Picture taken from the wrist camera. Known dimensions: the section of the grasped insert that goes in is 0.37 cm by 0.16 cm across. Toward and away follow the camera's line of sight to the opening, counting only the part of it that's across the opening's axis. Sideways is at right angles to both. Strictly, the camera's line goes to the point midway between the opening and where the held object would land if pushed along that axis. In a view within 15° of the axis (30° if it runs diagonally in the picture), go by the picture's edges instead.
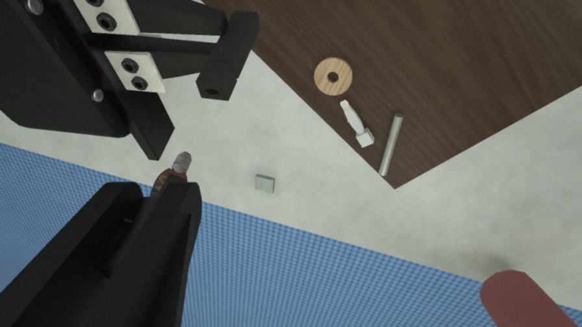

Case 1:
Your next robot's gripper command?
Swing the grasped insert's rear end 21° away from the viewer, pivoting on its tip. Roll it 29° anticlockwise, as seen from its rear end. Move the grasped insert 1.1 mm to the left and 2.1 mm toward the viewer. Then guide it straight in.
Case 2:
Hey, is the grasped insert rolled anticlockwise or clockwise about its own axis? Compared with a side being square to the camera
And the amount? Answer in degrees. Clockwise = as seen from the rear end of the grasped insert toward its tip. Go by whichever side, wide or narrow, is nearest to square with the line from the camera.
Can't tell exactly from this view: probably between 7° clockwise and 21° anticlockwise. I'd look again from closer, or from another side.
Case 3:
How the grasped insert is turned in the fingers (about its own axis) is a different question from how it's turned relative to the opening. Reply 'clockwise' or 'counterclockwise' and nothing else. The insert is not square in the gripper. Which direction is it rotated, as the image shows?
clockwise
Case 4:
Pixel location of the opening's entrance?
(212, 92)
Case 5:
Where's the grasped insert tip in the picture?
(187, 153)
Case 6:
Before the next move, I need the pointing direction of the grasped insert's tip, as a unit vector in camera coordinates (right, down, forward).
[0.02, -0.59, 0.80]
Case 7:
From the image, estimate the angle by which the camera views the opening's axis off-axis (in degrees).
49°
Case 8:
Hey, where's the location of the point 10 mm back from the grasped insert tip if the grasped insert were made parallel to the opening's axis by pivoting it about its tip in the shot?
(171, 185)
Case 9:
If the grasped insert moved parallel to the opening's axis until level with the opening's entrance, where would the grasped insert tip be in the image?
(213, 98)
